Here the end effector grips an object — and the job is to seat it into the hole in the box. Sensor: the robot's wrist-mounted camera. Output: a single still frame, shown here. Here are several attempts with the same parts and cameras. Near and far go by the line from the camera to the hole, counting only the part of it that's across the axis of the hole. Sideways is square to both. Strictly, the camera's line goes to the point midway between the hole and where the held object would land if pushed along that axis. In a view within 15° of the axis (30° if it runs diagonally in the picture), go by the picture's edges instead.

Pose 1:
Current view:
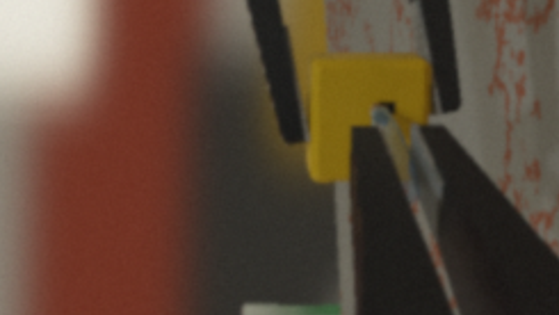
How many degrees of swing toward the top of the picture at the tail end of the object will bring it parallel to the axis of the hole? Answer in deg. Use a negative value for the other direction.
9.0

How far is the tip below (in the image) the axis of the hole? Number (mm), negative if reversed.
0

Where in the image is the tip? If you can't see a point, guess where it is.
(377, 107)

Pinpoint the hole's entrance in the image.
(387, 107)

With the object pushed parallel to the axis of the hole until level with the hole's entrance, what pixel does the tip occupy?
(376, 106)

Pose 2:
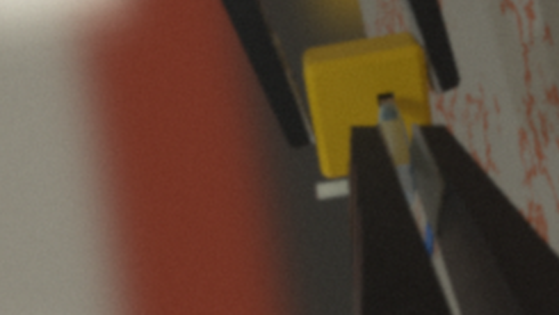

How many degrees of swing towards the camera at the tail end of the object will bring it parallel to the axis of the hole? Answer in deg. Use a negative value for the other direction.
1.3

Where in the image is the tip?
(387, 102)

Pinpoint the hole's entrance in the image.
(386, 99)

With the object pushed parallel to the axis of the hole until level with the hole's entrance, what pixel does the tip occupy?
(386, 99)

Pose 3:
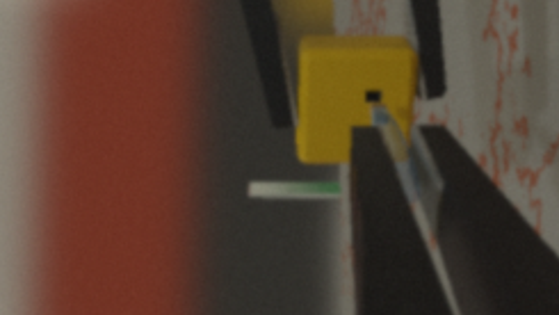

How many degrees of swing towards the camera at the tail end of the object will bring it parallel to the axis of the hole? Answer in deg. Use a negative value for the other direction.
0.0

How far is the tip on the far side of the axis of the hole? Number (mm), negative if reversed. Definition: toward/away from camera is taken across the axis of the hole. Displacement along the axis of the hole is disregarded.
0

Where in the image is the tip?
(377, 107)

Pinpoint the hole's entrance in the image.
(373, 96)

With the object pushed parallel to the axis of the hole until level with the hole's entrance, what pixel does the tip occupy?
(373, 96)
